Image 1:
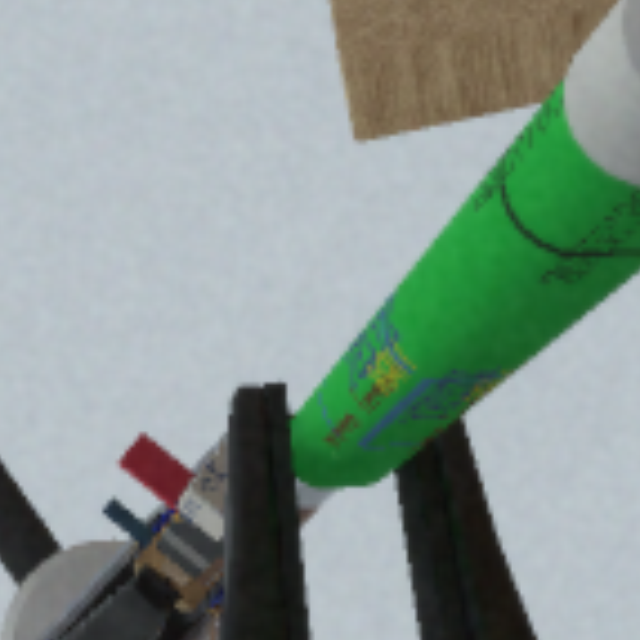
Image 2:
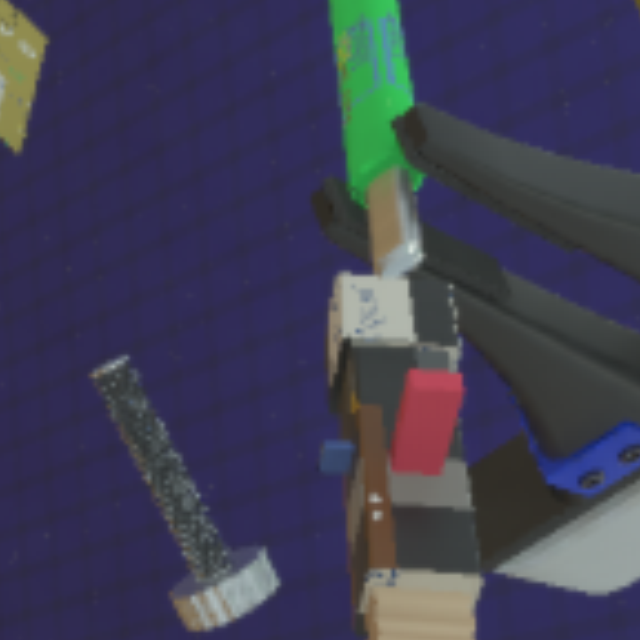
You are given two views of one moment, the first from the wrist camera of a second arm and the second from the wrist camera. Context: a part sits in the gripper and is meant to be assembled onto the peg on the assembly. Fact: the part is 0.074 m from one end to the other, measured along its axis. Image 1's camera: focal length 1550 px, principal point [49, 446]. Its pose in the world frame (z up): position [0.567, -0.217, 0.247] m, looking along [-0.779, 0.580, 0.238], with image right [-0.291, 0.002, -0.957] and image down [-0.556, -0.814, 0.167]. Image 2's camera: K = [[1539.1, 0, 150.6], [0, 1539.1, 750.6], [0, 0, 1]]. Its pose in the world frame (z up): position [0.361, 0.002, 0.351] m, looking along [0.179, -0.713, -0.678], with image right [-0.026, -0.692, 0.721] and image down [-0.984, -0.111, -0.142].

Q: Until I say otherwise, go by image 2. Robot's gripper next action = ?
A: Roll the part 46° anticlockwise, as seen from its back end. Shift the part 2.0 mm to the right and 4.6 mm away from the viewer. Then guide it straight on.
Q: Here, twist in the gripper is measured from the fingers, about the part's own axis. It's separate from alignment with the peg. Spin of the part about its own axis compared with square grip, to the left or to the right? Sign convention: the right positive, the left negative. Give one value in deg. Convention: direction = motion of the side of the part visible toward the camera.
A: 3
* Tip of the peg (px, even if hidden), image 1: [295, 490]
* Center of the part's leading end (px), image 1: [257, 471]
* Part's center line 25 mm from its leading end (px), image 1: [223, 513]
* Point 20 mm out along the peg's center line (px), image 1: [259, 527]
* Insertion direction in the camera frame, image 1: [0.04, -0.22, -0.97]
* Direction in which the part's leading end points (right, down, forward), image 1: [0.03, -0.21, -0.98]
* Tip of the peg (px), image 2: [398, 267]
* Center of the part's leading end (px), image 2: [386, 314]
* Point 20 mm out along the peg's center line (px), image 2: [413, 375]
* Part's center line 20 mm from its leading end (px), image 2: [398, 435]
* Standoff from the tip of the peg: 15.1 mm
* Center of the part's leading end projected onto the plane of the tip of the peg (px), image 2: [376, 235]
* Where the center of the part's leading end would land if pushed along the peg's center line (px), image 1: [284, 438]
